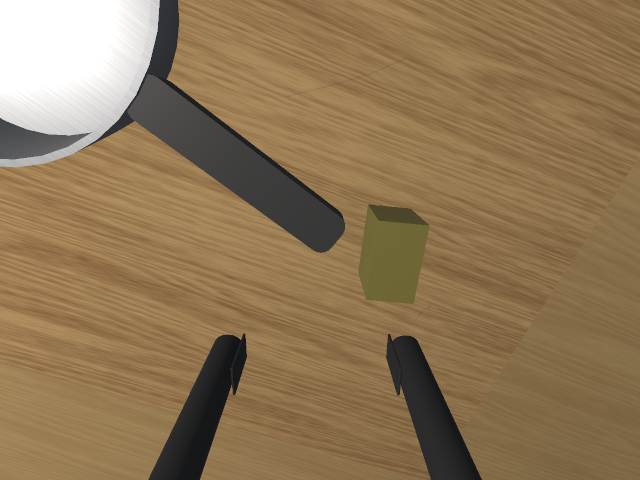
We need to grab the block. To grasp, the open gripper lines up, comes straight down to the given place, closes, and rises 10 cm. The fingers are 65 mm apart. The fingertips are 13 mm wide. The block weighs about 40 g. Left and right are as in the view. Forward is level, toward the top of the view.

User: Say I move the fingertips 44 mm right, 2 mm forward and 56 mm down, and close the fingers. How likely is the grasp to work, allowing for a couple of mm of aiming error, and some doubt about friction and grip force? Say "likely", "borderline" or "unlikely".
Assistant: borderline
